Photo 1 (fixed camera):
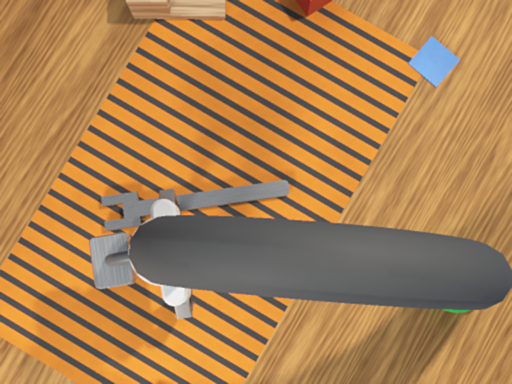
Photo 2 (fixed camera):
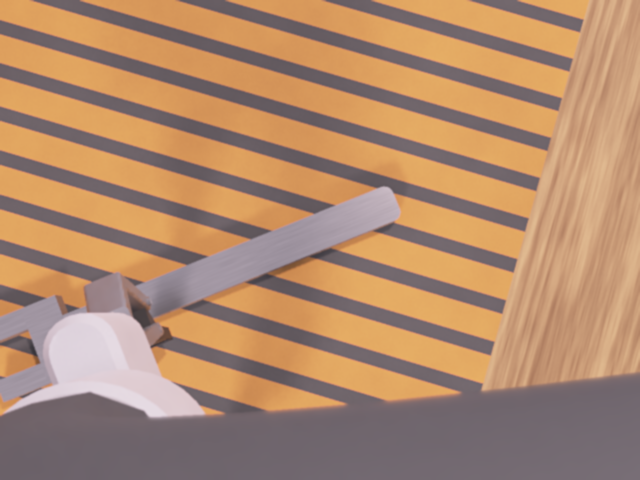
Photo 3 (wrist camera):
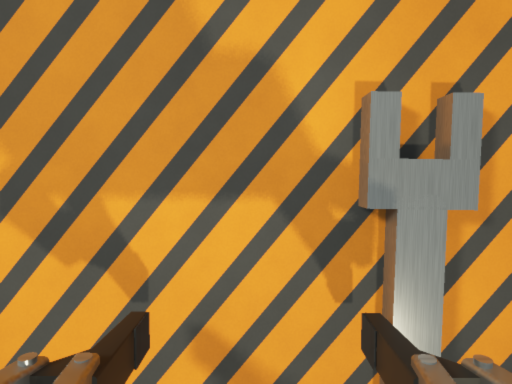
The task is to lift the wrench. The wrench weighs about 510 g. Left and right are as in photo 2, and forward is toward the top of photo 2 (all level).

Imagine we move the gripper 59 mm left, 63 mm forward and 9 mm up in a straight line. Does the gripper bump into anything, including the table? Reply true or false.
false
